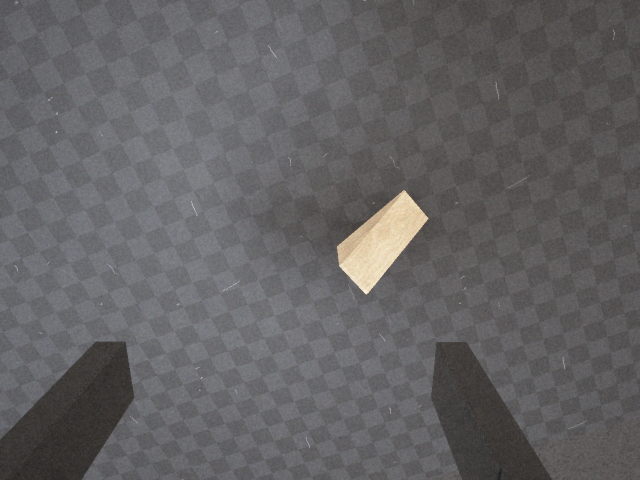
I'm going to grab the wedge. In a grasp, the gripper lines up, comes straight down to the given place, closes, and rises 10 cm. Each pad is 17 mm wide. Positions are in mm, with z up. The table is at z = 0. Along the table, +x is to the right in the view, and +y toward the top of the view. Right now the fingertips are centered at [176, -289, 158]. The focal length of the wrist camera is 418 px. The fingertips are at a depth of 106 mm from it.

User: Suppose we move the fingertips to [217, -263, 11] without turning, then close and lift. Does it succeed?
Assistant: No.

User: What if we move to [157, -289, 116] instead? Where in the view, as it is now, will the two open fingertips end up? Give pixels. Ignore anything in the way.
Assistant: [129, 298] and [349, 299]

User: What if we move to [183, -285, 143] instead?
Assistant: [178, 326] and [447, 327]

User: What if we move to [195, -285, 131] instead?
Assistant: [227, 308] and [475, 309]

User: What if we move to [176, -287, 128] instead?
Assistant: [169, 311] and [410, 311]

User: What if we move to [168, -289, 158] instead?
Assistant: [101, 370] and [404, 370]

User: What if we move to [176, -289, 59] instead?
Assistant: [220, 247] and [380, 247]
